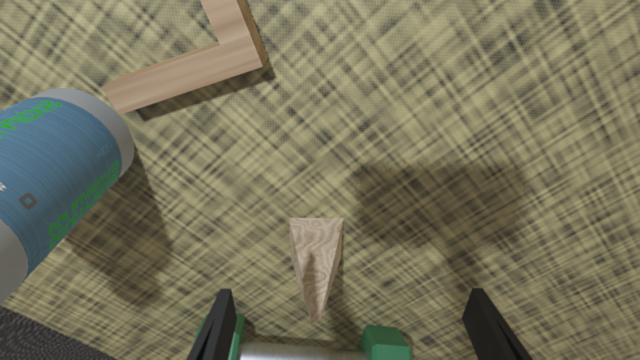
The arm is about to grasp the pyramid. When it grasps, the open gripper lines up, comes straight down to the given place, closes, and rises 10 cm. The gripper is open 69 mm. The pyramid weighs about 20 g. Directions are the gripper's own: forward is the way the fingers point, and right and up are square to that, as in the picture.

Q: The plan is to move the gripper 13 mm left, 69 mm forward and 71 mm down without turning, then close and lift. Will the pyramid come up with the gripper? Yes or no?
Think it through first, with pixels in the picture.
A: Open fingertips: [252, 284] and [371, 283]
Their height above the table: 45 mm
Way in: clear.
The fingers overlap it by 20 mm from their tips.
Width at the pads: 14 mm
Once gripped, the pads press on it about 15° from head-on.
Weight: about 20 g
Center of mass: [315, 257], 3 mm horizontally from the middle of where it's gripped
The pads can hold that.
Answer: Yes

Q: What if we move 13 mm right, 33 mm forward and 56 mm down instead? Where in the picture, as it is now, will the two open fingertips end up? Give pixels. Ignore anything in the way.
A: [291, 323] and [439, 323]

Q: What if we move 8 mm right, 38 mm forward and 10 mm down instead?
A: [276, 240] and [446, 240]

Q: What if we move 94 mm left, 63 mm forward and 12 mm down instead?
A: [63, 207] and [211, 207]

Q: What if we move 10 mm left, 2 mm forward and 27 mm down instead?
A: [216, 351] and [417, 350]
